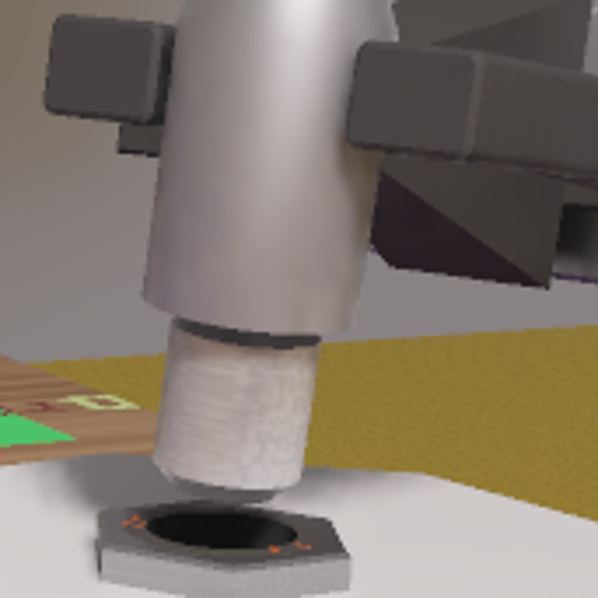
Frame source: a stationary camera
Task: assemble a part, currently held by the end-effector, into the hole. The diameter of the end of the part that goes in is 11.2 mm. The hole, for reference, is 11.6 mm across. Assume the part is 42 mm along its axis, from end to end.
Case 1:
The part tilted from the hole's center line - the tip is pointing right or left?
Left

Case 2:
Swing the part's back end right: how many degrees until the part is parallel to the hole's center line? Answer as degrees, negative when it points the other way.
-4
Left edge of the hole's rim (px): (145, 526)
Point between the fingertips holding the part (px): (248, 83)
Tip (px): (223, 488)
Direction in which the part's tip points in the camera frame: [-0.10, 0.95, 0.30]
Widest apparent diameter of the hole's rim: 153 px
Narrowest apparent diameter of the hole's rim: 37 px
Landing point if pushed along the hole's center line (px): (220, 530)

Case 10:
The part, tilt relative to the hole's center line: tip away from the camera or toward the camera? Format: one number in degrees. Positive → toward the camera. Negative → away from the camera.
-2
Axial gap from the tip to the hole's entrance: 3.3 mm
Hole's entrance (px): (221, 530)
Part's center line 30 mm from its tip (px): (279, 92)
